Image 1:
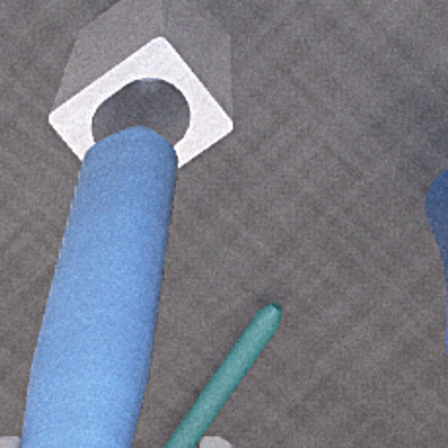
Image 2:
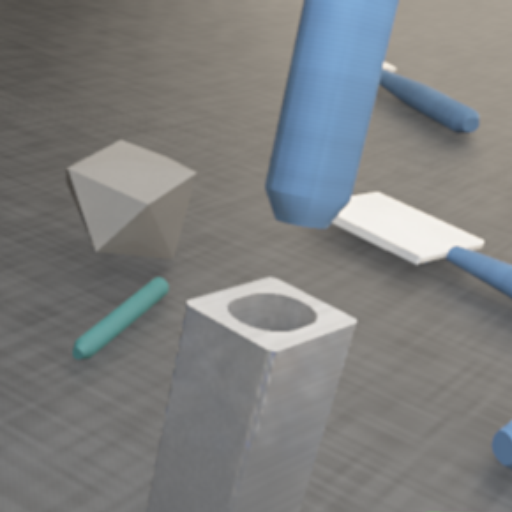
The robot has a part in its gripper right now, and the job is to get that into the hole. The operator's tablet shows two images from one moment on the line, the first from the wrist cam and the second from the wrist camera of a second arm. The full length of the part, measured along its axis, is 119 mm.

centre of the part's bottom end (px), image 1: x=133, y=145
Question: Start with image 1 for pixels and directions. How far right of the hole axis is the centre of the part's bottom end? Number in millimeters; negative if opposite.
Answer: -0.4
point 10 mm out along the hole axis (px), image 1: x=136, y=150
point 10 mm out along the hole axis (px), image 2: x=288, y=247
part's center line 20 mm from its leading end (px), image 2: x=335, y=69
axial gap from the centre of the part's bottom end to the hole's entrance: 14.6 mm
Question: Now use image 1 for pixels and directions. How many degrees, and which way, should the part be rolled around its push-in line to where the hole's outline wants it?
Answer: 14° counterclockwise.
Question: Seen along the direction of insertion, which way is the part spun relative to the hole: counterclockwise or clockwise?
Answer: It's spun clockwise.
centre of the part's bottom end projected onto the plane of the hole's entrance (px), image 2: x=276, y=319
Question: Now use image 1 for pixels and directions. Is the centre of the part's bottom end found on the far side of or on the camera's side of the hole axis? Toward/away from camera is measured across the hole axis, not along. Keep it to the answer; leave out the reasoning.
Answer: camera's side
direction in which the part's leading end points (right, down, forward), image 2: [-0.16, 0.92, 0.35]
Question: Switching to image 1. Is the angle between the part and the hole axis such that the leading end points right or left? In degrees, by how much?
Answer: right, 1°
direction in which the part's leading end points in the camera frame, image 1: [0.05, -0.46, 0.89]
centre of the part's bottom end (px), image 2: x=301, y=223
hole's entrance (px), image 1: x=140, y=122
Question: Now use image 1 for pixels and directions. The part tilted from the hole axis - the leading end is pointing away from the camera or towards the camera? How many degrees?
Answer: towards, 13°
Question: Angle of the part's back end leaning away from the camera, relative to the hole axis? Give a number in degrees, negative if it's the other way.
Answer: +13
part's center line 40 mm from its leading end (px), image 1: x=89, y=378
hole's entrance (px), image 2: x=272, y=311
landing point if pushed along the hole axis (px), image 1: x=140, y=104
